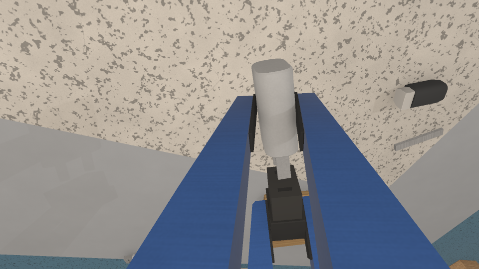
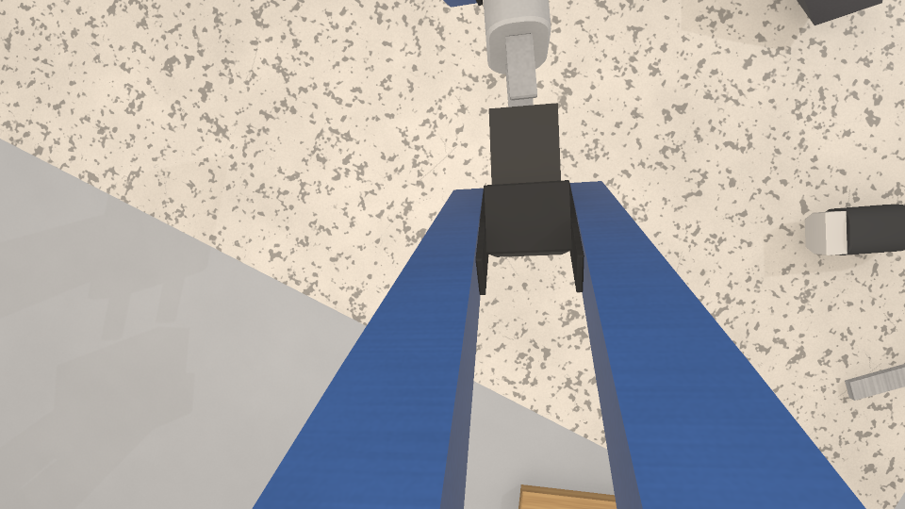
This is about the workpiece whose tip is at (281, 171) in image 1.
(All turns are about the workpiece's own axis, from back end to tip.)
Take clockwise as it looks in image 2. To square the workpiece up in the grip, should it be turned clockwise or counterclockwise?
Counterclockwise
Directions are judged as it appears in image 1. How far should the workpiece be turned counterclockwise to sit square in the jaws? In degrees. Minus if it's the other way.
-9
